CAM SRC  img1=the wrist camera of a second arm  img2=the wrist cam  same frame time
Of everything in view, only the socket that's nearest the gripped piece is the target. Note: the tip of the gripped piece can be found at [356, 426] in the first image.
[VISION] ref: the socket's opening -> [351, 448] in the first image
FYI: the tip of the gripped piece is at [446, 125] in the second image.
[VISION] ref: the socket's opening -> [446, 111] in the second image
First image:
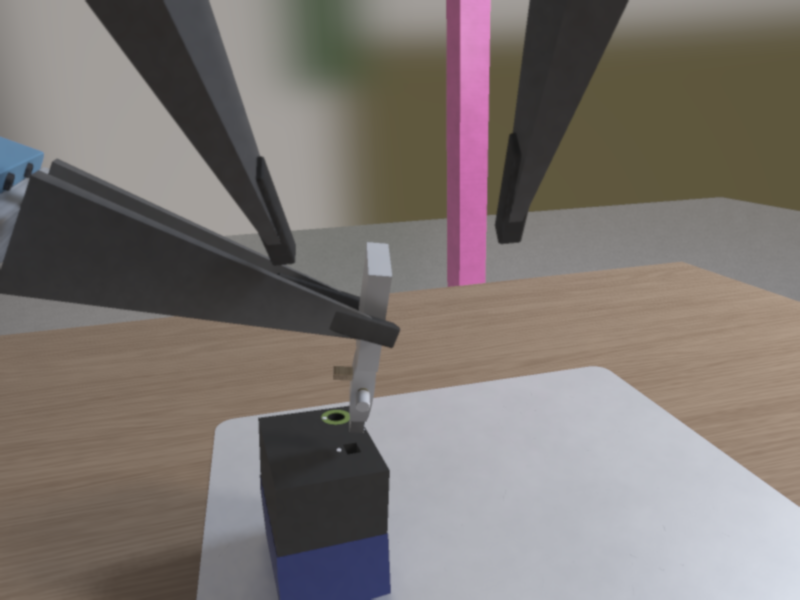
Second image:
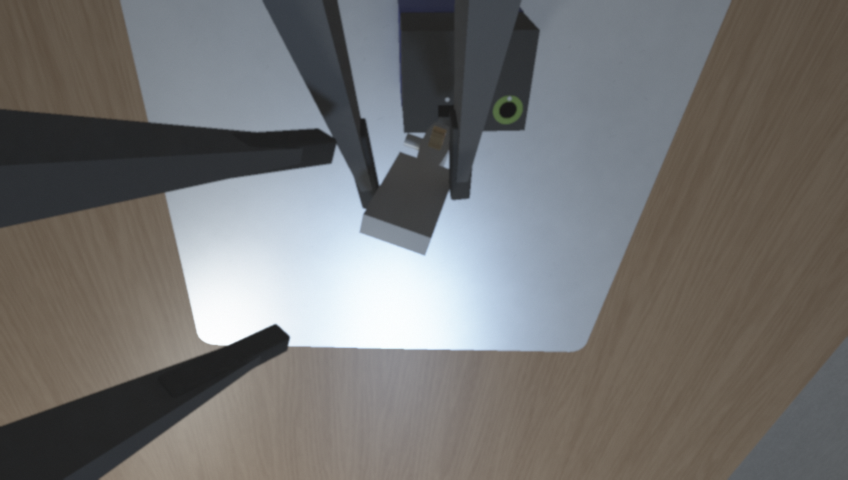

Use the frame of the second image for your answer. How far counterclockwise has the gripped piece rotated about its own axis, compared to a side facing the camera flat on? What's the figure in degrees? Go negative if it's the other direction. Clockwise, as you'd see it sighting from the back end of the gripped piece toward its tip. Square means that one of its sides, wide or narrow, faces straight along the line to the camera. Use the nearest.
7

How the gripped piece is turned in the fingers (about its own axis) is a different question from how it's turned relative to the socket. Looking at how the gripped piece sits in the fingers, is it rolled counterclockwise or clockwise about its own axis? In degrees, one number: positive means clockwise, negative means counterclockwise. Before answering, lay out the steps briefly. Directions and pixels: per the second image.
Across its tip, its midline runs from [438, 122] to [454, 127]
Square in the fingers, that would run from [438, 124] to [454, 125]
So it's rolled about 18° clockwise
Final answer: 18

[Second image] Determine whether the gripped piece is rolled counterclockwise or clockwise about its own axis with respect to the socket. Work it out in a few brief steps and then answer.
Across its tip, its midline runs from [438, 122] to [454, 127]
Matched to the socket, that would run from [438, 124] to [454, 126]
So it's rolled about 14° clockwise
Final answer: Clockwise

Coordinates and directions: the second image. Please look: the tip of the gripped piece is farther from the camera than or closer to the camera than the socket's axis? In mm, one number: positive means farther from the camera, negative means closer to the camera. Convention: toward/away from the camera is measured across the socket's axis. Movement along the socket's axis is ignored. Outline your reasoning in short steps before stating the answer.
The second image: tip at [446, 125], socket at [446, 111]
The first image: tip at [356, 426], socket at [351, 448]
Let g be the gap along the axis, d the offset away from the second image's camera, and s the offset to the right in the second image
s ≈ -1.8 mm
In the second image it looks 6.2 mm out along the axis: 0.41 g + 0.91 d + 0.01 s = 6.2
In the first image it looks 9.9 mm out along the axis: 0.85 g + 0.27 d + 0.45 s = 9.9
Solving: g = 12.2 mm, d = 1.3 mm
Final answer: 1.3

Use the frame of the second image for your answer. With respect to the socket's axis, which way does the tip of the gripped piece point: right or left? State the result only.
Right

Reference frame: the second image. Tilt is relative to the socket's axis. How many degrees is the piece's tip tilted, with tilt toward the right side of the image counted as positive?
17°

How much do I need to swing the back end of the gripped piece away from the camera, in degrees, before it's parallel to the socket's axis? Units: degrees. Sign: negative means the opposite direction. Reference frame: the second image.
5

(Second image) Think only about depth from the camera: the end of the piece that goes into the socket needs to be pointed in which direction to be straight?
Toward the camera

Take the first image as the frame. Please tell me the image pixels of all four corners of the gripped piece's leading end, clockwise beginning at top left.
[349, 419], [363, 419], [363, 432], [349, 432]

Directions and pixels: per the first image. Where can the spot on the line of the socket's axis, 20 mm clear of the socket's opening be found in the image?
[352, 409]

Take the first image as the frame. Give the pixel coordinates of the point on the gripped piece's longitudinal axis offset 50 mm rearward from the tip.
[368, 340]

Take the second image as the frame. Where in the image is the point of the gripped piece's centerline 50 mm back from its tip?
[421, 177]

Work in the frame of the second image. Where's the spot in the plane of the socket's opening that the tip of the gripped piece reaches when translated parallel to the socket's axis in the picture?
[443, 114]

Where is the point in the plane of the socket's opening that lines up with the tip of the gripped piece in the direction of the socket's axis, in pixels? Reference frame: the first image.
[356, 449]

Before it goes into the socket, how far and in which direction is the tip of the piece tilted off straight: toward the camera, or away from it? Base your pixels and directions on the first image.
17° away from the camera

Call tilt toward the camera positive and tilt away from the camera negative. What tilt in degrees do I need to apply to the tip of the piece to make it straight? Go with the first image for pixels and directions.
+17°
